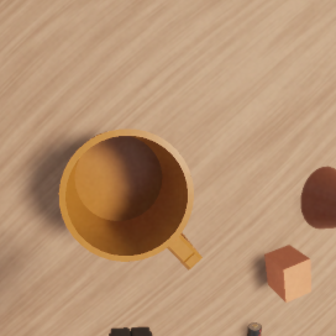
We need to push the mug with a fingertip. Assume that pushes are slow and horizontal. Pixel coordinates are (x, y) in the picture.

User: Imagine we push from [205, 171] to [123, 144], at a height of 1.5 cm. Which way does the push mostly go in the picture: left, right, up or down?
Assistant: left

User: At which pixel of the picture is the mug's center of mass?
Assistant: [128, 191]

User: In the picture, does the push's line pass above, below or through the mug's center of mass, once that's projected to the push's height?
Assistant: Above it

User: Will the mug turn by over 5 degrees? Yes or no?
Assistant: Yes
